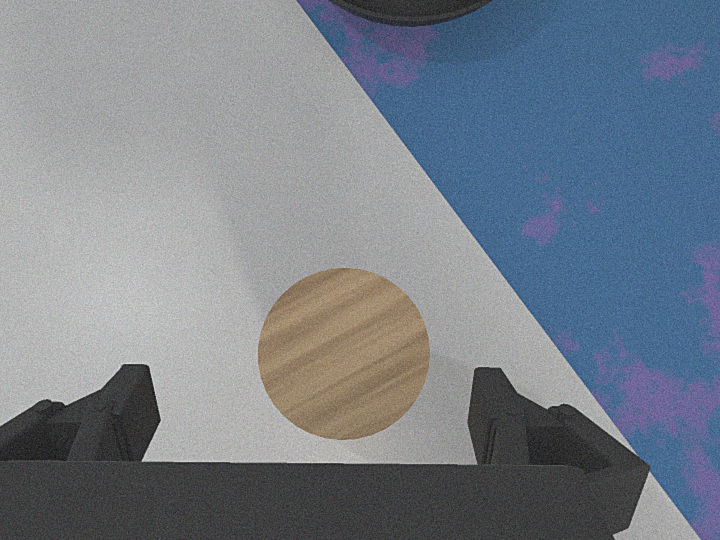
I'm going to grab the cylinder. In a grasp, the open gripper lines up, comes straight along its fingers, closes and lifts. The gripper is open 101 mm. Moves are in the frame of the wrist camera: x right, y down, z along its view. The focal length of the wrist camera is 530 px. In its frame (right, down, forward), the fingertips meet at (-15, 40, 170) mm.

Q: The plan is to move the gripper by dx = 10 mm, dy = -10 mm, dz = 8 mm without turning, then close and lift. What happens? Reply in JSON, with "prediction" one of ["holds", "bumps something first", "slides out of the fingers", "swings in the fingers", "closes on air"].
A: {"prediction": "holds"}
